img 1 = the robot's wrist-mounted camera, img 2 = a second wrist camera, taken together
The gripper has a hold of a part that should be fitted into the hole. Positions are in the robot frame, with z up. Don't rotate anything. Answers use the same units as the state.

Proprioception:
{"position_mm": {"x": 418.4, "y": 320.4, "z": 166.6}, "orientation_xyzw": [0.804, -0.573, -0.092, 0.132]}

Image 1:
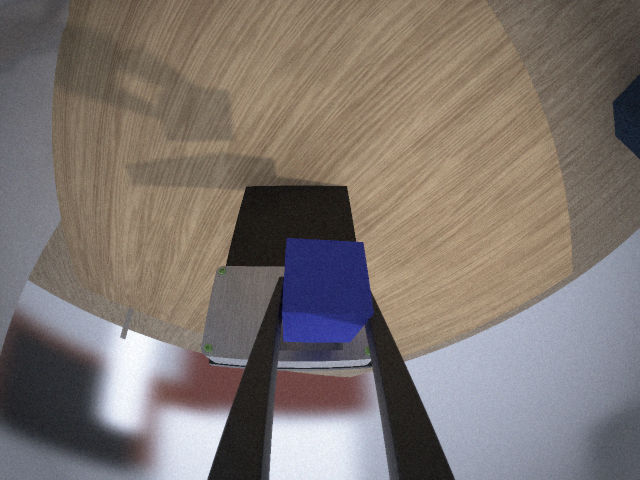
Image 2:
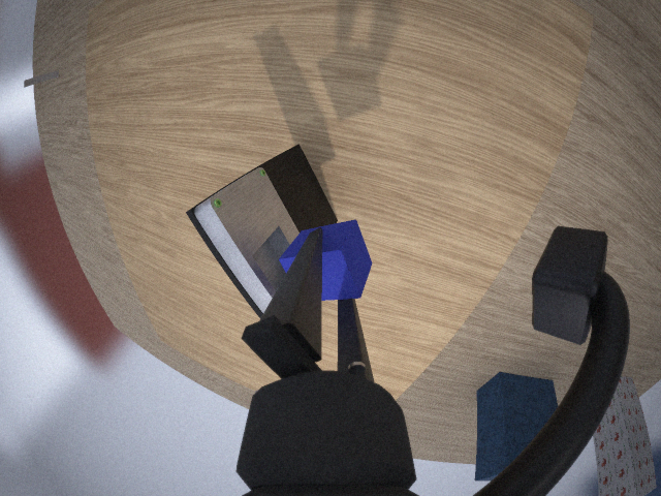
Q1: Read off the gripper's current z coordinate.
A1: 166.6
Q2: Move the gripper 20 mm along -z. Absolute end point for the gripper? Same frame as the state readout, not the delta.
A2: {"x": 418.4, "y": 320.4, "z": 146.6}
